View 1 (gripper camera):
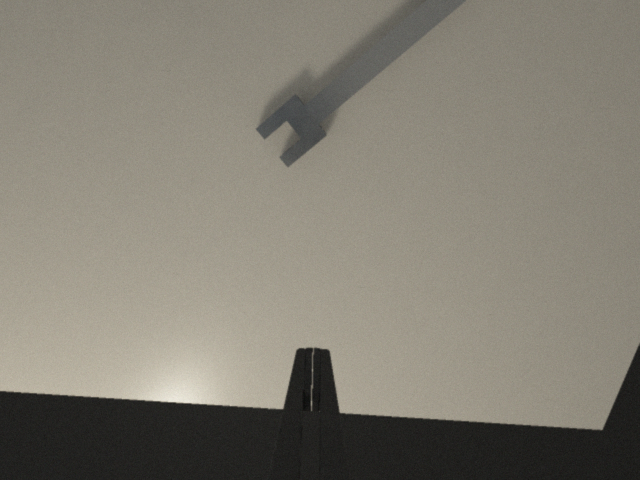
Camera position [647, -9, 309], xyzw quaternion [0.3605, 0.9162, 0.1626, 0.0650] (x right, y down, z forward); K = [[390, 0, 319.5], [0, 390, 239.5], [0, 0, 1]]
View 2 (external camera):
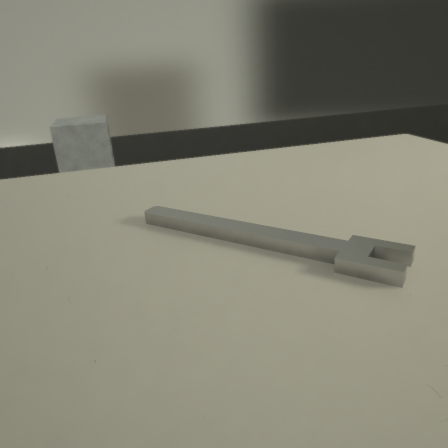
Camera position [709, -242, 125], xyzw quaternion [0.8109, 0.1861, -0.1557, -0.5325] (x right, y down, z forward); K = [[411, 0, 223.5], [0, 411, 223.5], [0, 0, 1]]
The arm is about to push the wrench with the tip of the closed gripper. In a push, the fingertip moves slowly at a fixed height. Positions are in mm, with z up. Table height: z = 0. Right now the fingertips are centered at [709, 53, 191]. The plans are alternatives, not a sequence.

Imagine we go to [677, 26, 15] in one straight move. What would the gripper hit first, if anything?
Nothing

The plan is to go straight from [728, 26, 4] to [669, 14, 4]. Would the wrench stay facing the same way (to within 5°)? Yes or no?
Yes

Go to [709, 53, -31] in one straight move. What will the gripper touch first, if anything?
The table
